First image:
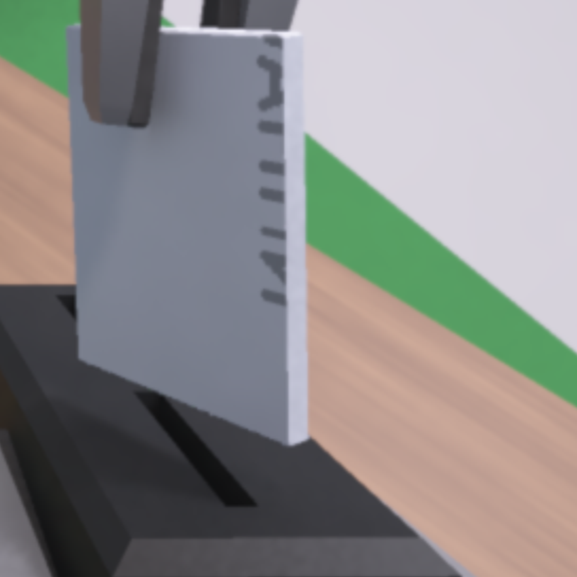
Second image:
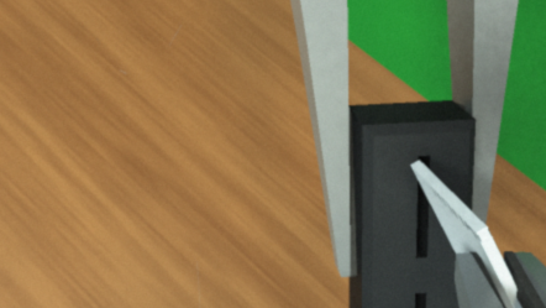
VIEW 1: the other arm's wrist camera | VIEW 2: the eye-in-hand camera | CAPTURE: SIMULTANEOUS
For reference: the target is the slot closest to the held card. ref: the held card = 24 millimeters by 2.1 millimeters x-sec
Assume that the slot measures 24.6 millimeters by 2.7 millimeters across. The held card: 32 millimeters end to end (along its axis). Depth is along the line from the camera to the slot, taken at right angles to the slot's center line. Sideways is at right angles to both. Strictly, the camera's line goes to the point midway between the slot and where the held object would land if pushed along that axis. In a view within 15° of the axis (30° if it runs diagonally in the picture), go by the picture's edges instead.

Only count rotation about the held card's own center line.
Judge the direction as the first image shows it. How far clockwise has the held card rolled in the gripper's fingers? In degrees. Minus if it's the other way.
-27
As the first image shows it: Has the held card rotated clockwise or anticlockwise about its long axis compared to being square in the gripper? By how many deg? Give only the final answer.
Anticlockwise, 27 deg
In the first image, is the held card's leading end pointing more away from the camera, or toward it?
Away
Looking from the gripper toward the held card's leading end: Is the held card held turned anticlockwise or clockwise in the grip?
Anticlockwise
